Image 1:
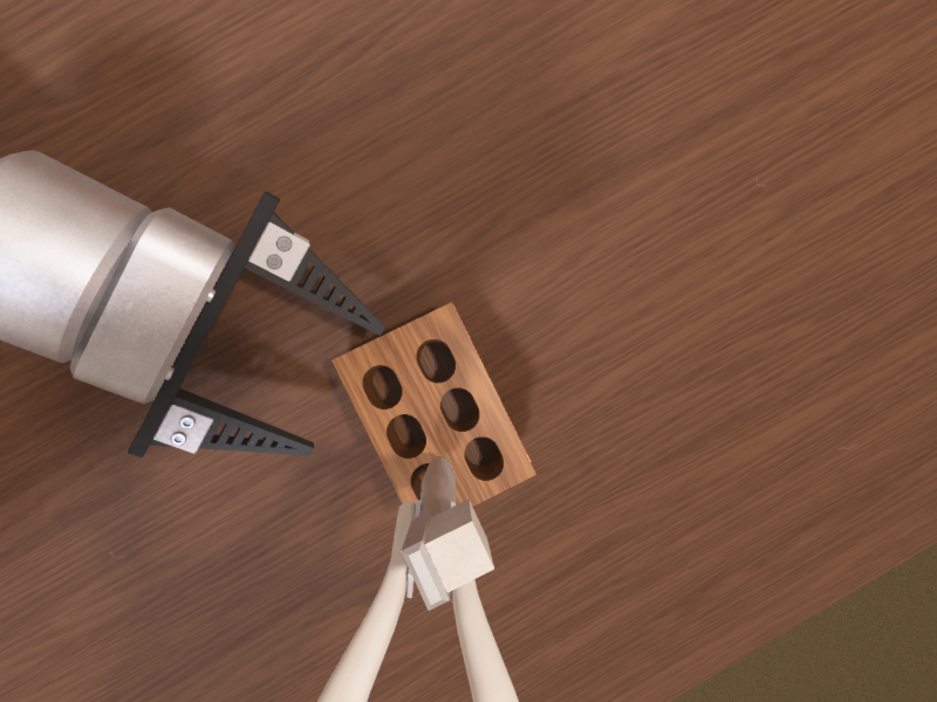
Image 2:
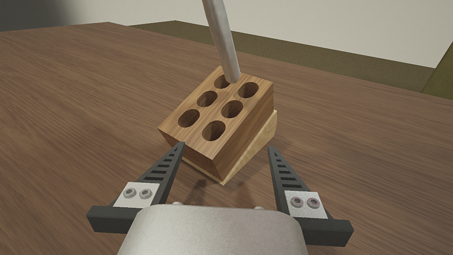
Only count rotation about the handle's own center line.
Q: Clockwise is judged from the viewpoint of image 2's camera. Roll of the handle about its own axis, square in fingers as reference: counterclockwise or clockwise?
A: Counterclockwise

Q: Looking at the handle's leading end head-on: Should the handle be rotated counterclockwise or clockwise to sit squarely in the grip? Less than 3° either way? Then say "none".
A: Counterclockwise
